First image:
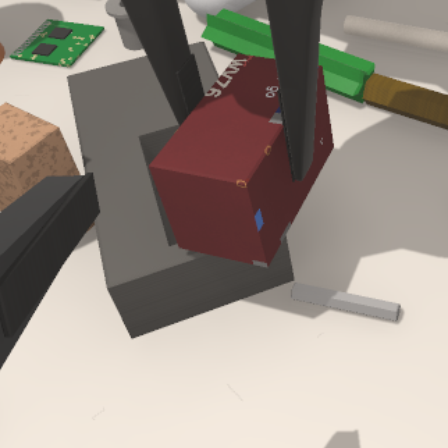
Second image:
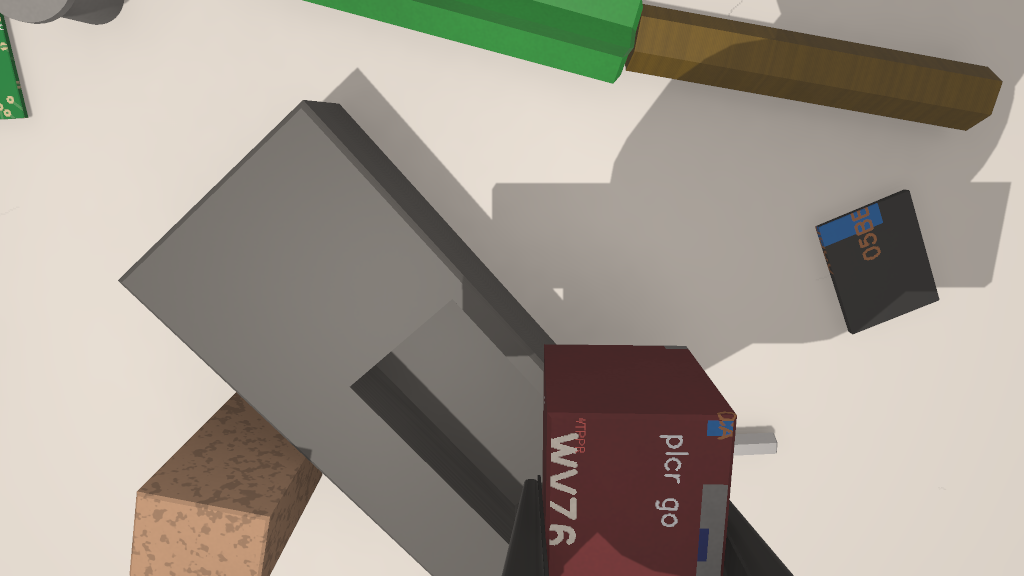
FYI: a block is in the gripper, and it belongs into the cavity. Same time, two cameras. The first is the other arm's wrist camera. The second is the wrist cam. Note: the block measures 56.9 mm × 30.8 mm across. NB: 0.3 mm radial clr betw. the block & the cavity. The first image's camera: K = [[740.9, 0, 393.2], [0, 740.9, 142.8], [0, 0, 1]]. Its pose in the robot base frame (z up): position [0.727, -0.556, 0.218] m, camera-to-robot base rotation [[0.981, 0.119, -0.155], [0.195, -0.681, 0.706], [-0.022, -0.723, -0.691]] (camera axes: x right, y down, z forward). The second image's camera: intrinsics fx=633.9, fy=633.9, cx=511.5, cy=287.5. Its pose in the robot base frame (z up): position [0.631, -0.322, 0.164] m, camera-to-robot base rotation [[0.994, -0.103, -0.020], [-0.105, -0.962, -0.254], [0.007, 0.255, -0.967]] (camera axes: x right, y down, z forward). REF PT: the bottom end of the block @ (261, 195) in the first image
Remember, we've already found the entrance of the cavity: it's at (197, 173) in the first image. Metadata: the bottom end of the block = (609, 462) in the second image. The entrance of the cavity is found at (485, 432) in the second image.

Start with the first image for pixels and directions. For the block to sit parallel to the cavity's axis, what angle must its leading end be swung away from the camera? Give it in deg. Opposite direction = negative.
3
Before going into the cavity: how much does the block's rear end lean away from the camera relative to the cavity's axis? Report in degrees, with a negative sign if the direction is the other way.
3
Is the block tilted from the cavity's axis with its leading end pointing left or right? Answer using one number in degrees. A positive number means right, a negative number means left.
1
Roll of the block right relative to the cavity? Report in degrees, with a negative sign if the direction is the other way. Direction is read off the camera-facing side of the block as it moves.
-41
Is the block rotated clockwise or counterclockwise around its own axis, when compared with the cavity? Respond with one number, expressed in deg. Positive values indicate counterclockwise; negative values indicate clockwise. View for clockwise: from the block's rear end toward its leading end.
-41
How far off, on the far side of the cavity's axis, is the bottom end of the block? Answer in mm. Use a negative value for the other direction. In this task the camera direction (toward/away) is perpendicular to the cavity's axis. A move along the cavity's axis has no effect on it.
-22
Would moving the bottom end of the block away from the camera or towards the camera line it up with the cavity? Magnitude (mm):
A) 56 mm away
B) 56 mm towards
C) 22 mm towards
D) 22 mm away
D
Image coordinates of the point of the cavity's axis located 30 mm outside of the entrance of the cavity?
(178, 110)
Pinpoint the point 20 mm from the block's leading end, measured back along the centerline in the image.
(251, 151)
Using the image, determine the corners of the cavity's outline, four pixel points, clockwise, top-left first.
(138, 136), (220, 112), (262, 215), (168, 246)
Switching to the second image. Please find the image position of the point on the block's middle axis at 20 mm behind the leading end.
(621, 512)
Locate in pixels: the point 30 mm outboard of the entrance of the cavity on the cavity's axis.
(480, 508)
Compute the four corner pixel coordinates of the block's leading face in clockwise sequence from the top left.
(547, 346), (682, 347), (667, 569), (544, 566)
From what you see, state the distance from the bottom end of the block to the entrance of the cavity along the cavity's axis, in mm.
3
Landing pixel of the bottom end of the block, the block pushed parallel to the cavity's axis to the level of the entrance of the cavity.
(607, 454)
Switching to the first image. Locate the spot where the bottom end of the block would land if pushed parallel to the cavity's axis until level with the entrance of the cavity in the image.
(263, 202)
